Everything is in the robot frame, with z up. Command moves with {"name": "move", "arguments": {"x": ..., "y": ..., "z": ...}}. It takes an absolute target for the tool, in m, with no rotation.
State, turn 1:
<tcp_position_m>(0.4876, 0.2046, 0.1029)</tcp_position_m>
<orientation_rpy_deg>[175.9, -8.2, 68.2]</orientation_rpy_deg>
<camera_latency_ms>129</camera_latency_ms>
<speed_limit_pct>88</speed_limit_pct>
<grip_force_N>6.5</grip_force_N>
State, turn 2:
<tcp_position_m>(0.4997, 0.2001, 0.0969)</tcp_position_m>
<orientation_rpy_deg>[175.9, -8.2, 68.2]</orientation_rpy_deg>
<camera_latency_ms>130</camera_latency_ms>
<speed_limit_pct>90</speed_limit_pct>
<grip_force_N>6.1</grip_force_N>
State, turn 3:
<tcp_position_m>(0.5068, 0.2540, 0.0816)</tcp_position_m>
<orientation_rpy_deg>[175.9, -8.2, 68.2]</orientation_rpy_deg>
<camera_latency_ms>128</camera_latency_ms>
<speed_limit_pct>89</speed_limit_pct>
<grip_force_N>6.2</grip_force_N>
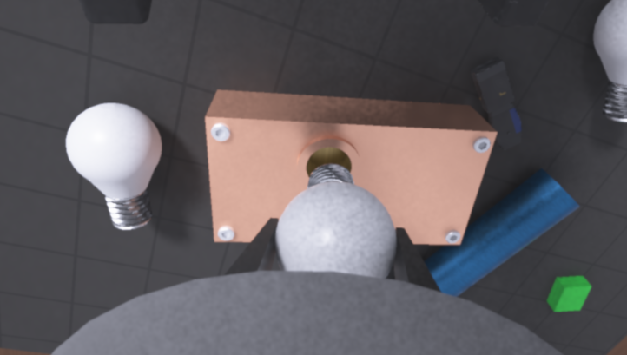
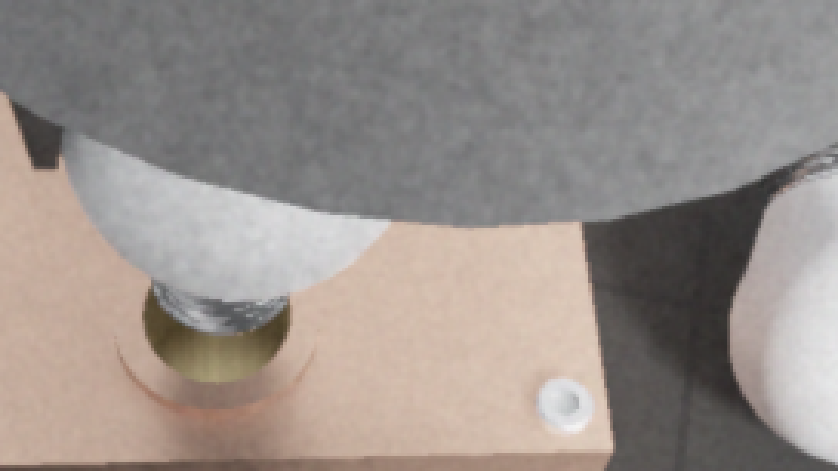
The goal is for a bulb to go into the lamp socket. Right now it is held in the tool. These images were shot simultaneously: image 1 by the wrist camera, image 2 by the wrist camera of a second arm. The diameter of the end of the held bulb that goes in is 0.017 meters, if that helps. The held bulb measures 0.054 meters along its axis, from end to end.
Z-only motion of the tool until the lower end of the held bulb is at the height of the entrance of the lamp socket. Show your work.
Now at (0.5068, 0.2540, 0.0816)
Move by (0.0000, 0.0000, -0.0160)
x: 0.5068 + 0.0000 = 0.5068
y: 0.2540 + 0.0000 = 0.2540
z: 0.0816 - 0.0160 = 0.0656
Final answer: {"name": "move", "arguments": {"x": 0.5068, "y": 0.2540, "z": 0.0656}}
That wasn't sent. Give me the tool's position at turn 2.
(0.4997, 0.2001, 0.0969)
